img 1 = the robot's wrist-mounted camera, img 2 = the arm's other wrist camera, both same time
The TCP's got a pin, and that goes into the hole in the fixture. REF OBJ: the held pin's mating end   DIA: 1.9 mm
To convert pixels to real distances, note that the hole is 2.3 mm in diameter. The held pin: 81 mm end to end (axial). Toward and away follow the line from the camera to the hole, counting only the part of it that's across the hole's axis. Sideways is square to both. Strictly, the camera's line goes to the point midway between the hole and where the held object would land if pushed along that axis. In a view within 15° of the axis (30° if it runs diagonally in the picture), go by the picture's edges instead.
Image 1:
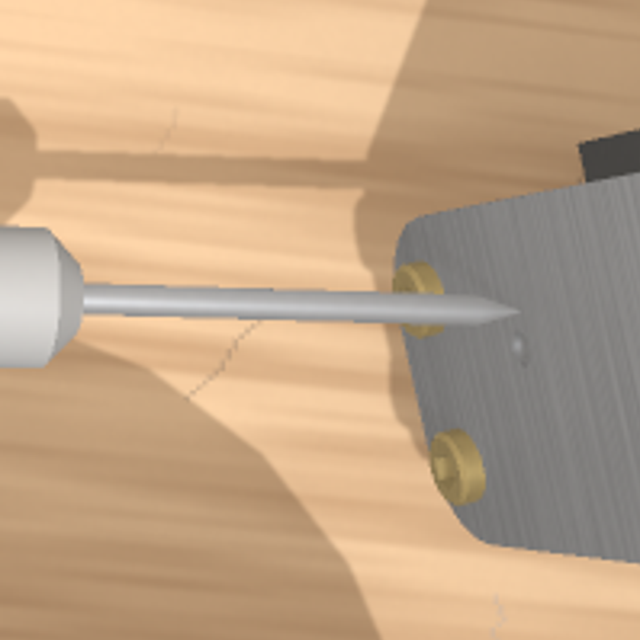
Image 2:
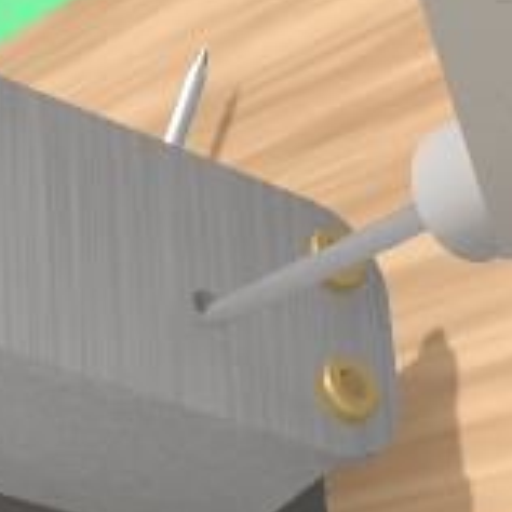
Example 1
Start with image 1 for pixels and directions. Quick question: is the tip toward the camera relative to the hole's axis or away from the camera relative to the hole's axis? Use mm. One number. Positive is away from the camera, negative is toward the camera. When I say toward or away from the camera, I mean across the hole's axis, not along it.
-1

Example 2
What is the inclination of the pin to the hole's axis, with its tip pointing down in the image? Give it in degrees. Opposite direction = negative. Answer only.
14

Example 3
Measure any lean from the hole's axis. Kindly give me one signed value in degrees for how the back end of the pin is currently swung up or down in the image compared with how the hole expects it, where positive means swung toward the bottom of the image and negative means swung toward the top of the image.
-14°
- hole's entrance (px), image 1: x=521, y=348
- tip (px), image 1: x=518, y=311
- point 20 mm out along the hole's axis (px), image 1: x=220, y=419
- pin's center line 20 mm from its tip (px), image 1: x=205, y=302
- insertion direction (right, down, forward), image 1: [0.97, -0.22, 0.14]
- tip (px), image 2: x=196, y=325
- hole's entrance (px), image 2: x=206, y=303
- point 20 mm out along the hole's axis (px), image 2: x=371, y=153
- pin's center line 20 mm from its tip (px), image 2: x=366, y=243
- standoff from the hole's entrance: 0 mm
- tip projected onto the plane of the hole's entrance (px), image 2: x=195, y=326
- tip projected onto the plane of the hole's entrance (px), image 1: x=521, y=310

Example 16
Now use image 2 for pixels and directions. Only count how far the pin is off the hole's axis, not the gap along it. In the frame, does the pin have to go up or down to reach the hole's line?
It has to go up in the frame.
